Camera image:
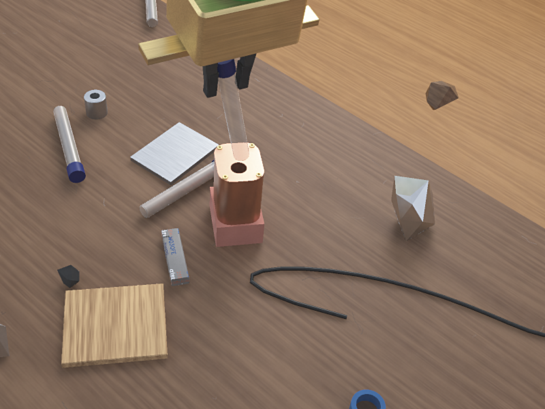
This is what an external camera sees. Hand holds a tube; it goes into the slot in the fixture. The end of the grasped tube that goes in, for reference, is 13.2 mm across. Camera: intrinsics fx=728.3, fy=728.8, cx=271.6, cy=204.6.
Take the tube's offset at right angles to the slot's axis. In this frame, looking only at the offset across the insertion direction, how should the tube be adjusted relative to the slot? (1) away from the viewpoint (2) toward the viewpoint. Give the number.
1
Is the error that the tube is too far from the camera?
No
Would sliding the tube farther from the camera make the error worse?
No
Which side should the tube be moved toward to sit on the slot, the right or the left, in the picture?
left
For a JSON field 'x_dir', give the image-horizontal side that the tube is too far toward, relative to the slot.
right
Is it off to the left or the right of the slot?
right
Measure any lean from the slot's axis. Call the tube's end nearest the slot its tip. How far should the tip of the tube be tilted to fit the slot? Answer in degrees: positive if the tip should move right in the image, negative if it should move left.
-10°
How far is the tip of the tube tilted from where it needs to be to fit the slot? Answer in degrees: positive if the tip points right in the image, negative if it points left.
+10°
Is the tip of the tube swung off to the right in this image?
Yes.
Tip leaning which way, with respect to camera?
Away from the camera.
